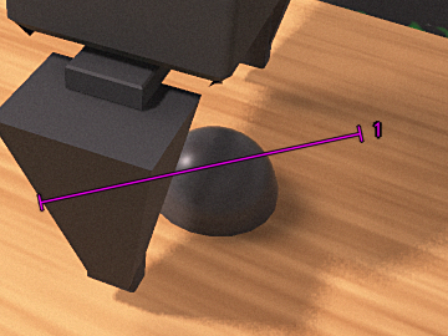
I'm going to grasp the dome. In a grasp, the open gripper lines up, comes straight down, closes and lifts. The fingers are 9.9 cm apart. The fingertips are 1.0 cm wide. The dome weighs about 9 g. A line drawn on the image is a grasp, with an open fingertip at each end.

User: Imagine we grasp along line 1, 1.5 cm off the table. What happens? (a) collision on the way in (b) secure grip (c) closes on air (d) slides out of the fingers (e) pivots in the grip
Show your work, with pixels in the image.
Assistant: Open fingertips: [40, 202] and [360, 133]
Way in: clear.
The fingers overlap it by 0.4 cm from their tips.
They meet a corner or a slope.
That's too steep for friction to hold.
Answer: d
